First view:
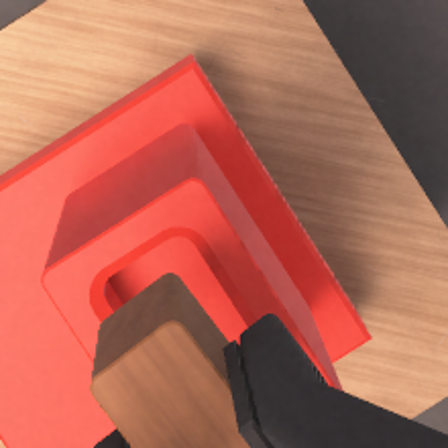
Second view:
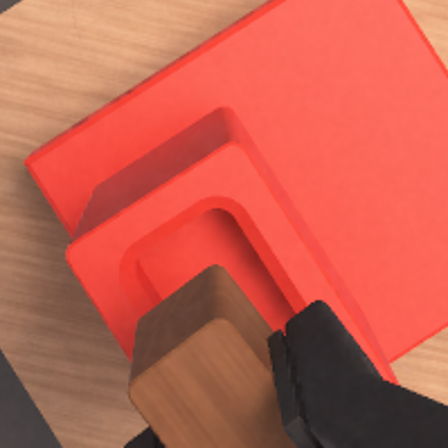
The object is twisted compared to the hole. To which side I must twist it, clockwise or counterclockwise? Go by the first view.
Clockwise
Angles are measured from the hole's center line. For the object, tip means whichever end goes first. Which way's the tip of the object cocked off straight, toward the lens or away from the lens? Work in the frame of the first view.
Away
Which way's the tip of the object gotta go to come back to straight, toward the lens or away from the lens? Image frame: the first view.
Toward
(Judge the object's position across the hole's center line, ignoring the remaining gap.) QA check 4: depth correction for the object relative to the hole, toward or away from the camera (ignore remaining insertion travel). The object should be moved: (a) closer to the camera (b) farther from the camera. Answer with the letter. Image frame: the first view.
b
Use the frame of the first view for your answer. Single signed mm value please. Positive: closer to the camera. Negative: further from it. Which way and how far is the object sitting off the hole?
2
